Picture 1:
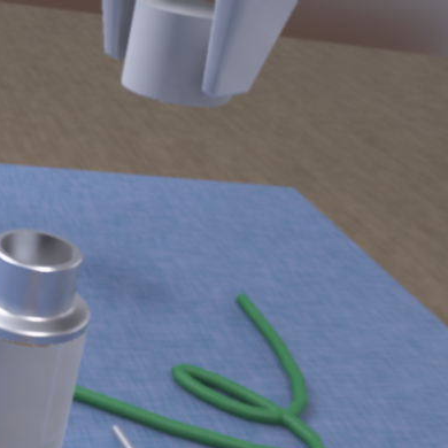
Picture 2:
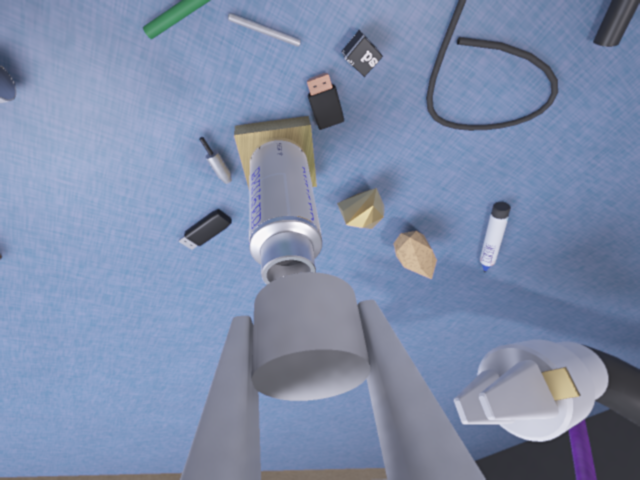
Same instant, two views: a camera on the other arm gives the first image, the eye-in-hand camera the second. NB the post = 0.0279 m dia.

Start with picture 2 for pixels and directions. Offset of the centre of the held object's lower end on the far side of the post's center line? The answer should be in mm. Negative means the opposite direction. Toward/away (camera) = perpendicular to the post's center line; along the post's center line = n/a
-42.5
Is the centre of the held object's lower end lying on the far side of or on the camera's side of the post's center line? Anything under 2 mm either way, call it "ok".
camera's side
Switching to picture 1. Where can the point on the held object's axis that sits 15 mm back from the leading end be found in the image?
(185, 40)
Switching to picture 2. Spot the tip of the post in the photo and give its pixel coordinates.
(289, 274)
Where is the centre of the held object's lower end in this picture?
(305, 303)
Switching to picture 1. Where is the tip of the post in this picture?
(37, 248)
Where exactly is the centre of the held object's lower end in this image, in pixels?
(175, 90)
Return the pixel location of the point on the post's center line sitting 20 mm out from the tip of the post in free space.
(48, 186)
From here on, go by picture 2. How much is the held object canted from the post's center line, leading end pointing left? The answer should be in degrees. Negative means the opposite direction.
-2
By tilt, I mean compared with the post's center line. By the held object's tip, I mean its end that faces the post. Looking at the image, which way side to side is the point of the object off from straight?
Right
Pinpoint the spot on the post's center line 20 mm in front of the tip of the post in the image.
(292, 307)
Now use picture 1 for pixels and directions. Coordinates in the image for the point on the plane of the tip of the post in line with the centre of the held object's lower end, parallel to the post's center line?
(141, 231)
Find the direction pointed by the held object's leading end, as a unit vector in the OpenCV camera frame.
[-0.13, 0.87, 0.47]
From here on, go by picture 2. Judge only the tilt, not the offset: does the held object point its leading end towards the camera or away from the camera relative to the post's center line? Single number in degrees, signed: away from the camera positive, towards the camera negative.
0
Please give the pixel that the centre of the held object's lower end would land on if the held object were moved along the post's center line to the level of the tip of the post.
(293, 210)
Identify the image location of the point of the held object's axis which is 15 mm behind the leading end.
(309, 345)
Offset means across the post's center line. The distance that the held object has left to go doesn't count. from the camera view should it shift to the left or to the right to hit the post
to the left
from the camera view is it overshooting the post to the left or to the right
to the right
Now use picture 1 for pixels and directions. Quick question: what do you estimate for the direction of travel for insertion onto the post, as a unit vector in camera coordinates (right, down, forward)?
[-0.15, 0.86, 0.49]
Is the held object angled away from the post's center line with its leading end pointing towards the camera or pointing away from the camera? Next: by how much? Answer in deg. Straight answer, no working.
1° towards
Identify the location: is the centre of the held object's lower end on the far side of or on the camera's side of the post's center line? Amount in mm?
29.4 mm to the far side
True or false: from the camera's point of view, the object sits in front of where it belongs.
False
